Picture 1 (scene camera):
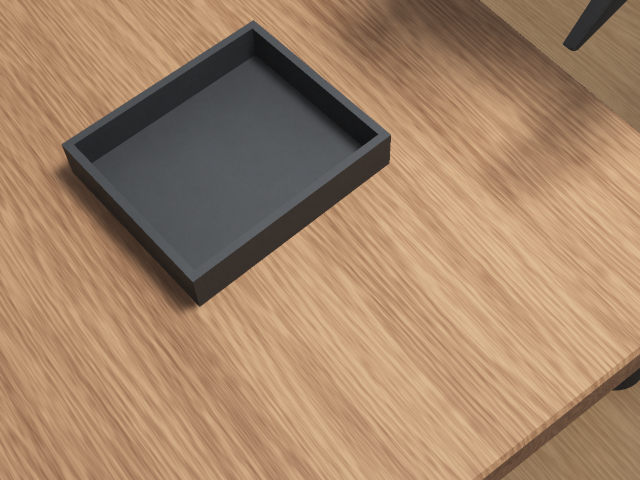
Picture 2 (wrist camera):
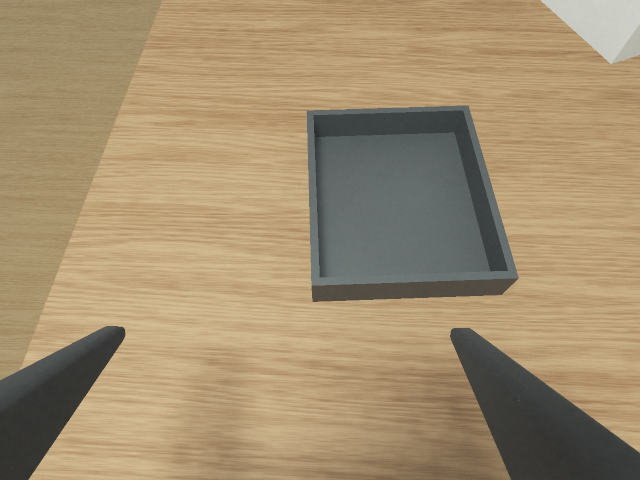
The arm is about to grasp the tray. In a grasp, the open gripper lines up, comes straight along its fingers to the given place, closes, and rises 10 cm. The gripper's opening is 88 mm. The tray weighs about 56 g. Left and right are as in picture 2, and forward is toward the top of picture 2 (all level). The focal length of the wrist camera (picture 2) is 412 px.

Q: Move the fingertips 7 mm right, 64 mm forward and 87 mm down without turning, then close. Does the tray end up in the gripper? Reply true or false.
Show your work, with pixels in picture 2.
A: Open fingertips: [235, 259] and [401, 260]
Their height above the table: 2 mm
Way in: a finger hits the tray at [412, 282].
Answer: false

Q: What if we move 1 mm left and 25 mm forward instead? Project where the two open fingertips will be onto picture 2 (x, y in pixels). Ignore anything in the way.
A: [139, 251] and [433, 252]

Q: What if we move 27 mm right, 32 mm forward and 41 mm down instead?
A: [255, 283] and [478, 284]

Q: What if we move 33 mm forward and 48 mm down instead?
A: [192, 287] and [406, 287]

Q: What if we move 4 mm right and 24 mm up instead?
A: [98, 300] and [500, 302]

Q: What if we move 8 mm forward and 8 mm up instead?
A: [118, 293] and [453, 294]

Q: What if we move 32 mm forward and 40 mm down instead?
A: [186, 281] and [410, 282]
